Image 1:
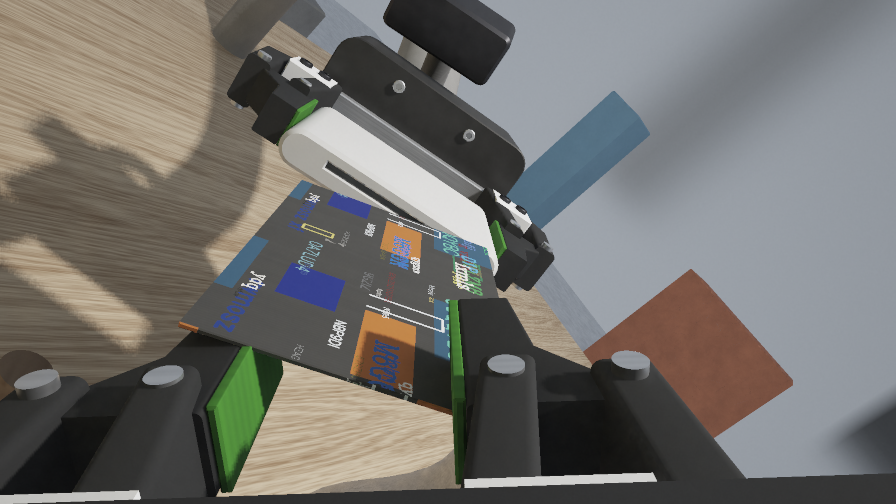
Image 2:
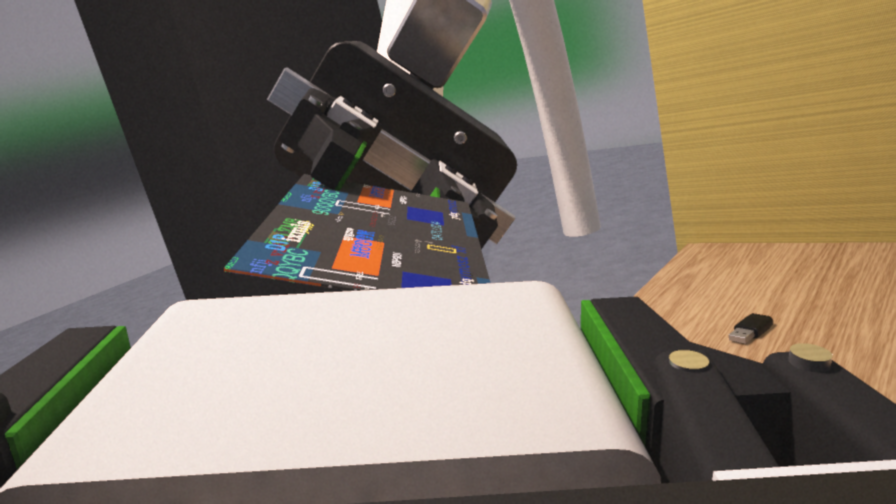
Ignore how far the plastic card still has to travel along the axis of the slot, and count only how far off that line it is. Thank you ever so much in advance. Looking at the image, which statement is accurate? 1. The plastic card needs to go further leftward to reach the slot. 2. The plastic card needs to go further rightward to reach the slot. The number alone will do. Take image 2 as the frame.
1

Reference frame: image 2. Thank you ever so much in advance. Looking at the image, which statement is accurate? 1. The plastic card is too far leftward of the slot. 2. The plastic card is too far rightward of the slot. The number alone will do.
2

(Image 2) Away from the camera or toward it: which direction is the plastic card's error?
Toward the camera.

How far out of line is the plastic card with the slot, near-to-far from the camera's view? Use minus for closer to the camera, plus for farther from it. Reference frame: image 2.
-2.2 mm

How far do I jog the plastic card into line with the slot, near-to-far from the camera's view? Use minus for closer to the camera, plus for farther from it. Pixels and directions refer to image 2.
+2.2 mm
